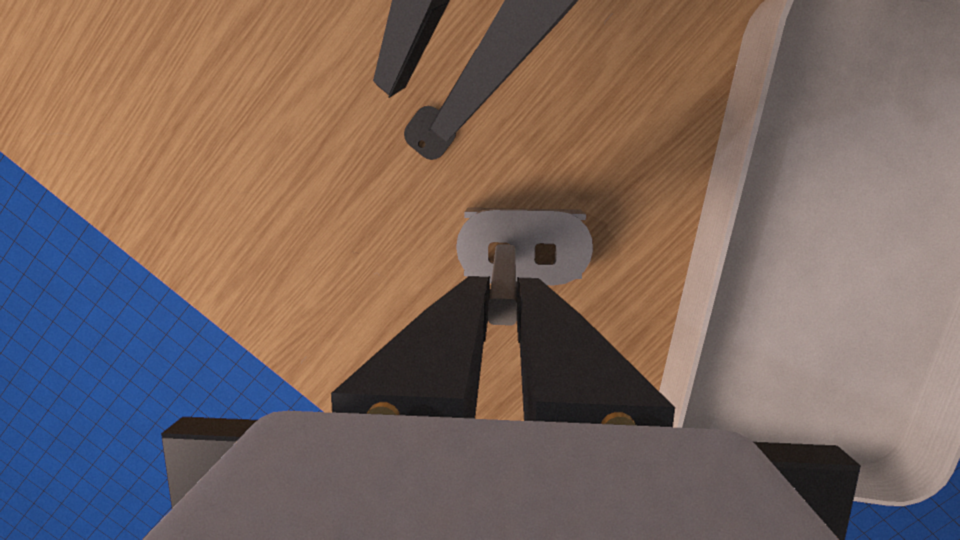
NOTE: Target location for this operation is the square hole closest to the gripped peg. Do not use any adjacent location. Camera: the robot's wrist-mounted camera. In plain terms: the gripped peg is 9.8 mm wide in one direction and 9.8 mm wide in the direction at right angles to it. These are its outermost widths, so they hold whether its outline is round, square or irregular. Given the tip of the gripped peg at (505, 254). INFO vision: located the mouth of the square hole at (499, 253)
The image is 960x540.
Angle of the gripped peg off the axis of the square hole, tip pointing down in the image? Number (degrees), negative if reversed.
-2
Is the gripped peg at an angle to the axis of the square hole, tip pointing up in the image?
Yes
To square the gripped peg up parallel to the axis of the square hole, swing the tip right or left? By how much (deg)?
0 degrees
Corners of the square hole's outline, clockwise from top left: (488, 242), (510, 242), (509, 264), (487, 263)
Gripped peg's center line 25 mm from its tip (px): (504, 268)
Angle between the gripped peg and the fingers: 4 degrees
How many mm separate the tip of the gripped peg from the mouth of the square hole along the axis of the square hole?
Can't tell exactly from nearly end-on: probably 0 to 8 mm. A look from the side would help.
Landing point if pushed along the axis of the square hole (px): (505, 253)
